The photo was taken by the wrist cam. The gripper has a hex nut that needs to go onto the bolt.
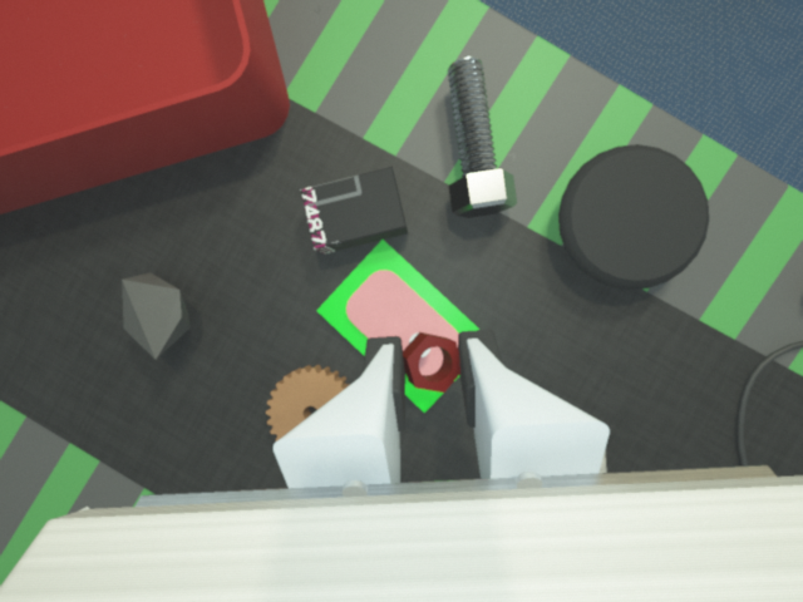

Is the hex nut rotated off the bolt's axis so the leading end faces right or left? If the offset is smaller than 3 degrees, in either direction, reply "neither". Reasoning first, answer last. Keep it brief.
Leading end at (427, 358)
10 mm back along its center line: (437, 365)
If it were straight, that would be at (427, 363)
The difference has a component of 10.6 px right
At about 3.4 px/mm, that's 10.6 / 3.4 = 3.1 mm
Its rear end leans asin(3.1 / 10) = 18° that way, so its leading end points left
Final answer: left
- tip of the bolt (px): (419, 346)
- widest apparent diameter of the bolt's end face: 23 px
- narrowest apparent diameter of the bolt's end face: 22 px
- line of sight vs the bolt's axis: 7 degrees
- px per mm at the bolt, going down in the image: 2.3
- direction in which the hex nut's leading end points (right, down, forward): [-0.25, -0.06, 0.97]
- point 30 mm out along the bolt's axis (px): (418, 356)
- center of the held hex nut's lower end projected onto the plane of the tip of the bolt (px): (427, 343)
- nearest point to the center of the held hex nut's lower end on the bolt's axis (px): (417, 362)
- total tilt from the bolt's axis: 18 degrees
